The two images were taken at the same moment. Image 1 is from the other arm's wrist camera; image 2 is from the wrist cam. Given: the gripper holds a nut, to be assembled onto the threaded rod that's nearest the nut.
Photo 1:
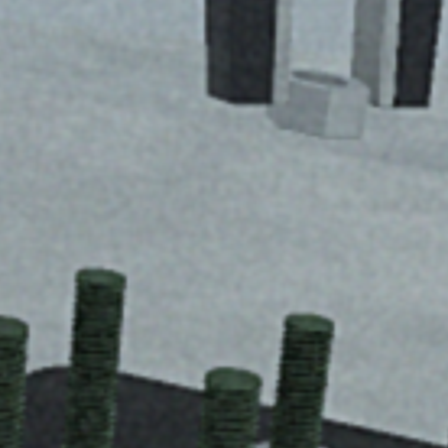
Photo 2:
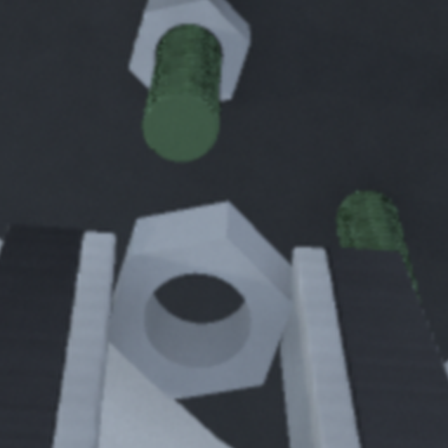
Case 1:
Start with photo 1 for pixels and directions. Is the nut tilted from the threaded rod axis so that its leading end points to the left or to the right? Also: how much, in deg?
2° left
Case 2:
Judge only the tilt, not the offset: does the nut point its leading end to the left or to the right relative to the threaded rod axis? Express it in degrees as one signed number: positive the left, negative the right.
2
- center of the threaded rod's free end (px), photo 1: (309, 320)
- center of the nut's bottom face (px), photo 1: (313, 126)
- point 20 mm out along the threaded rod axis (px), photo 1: (326, 188)
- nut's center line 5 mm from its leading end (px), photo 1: (318, 91)
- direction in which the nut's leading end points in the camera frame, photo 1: [-0.18, 0.91, 0.37]
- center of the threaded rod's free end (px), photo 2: (180, 128)
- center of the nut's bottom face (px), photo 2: (200, 279)
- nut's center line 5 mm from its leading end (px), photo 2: (198, 309)
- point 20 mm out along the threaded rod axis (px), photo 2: (170, 217)
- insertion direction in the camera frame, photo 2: [0.08, -0.39, 0.92]
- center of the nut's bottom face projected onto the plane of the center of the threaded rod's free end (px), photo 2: (208, 138)
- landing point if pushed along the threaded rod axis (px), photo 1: (289, 318)
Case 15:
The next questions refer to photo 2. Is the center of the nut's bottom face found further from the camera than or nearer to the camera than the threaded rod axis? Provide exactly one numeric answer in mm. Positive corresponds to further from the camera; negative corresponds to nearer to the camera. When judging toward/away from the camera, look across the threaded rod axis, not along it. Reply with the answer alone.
0.8
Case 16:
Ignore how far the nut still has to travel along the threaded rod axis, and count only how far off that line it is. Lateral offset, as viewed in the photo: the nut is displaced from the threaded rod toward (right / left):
Right
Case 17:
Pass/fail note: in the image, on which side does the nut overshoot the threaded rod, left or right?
Right
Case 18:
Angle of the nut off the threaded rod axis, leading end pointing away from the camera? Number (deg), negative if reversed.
2
